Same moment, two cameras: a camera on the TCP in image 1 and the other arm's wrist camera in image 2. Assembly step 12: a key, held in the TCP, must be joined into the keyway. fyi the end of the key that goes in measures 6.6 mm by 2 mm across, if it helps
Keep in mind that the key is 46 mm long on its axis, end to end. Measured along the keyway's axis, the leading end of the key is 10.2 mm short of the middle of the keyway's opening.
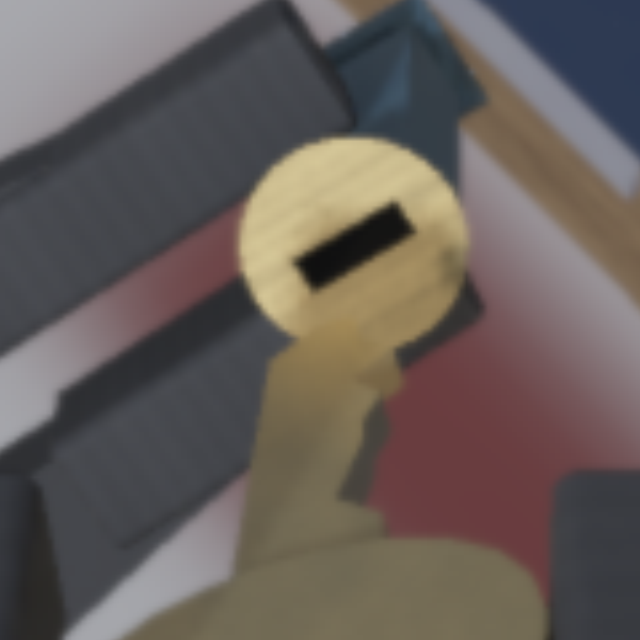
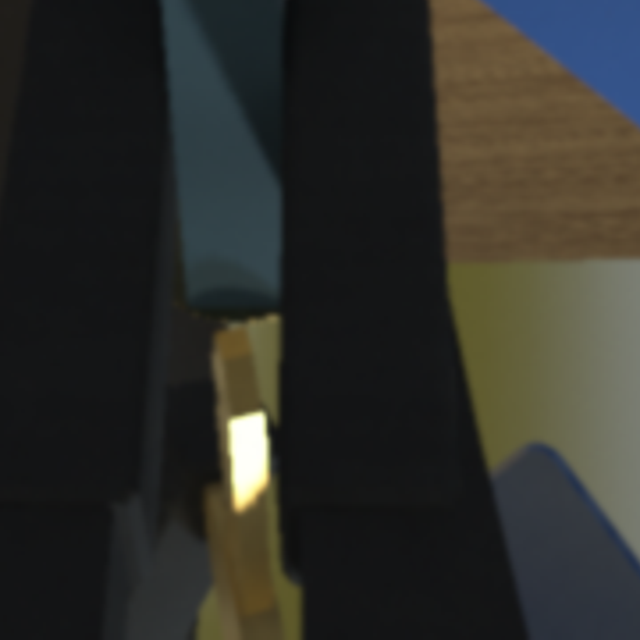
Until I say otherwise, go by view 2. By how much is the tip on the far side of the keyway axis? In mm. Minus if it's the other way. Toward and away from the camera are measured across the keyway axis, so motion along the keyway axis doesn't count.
-1

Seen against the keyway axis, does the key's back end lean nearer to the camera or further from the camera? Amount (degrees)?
Nearer, 0.5 degrees

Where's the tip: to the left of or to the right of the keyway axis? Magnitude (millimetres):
Left, 1 mm

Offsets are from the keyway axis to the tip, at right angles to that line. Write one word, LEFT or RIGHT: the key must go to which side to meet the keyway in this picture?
RIGHT

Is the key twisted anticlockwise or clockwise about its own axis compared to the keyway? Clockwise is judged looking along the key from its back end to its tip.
Clockwise

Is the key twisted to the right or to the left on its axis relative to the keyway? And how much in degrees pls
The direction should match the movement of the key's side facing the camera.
Right, 15.4 degrees

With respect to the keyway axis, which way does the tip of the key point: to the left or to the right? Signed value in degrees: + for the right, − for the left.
0.0
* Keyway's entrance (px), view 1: (354, 246)
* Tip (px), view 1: (341, 338)
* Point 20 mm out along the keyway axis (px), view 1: (340, 396)
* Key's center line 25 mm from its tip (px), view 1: (313, 577)
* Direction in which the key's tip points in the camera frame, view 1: [0.06, -0.20, 0.98]
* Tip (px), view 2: (233, 342)
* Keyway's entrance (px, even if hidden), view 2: (241, 228)
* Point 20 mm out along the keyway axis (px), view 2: (252, 417)
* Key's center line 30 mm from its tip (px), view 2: (249, 592)
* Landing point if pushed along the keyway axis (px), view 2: (227, 241)
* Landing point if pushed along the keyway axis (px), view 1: (348, 266)

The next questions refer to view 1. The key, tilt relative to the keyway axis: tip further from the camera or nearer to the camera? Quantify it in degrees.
Nearer, 0.3 degrees
